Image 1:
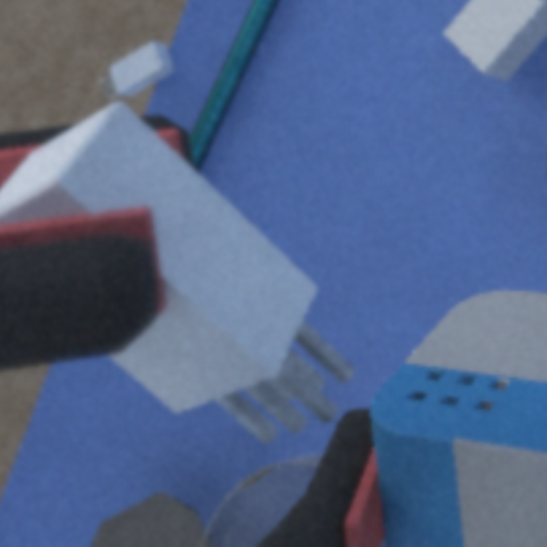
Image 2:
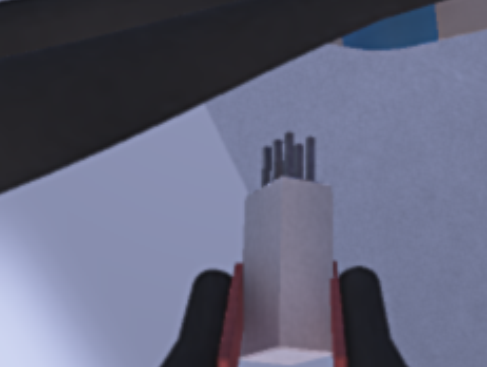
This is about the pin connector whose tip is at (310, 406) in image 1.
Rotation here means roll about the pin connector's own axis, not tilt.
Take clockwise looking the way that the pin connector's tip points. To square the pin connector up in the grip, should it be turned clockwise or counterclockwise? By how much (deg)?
30° counterclockwise

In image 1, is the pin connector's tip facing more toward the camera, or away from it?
away

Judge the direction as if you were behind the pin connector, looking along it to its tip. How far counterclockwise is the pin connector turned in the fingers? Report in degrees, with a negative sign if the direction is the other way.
-30
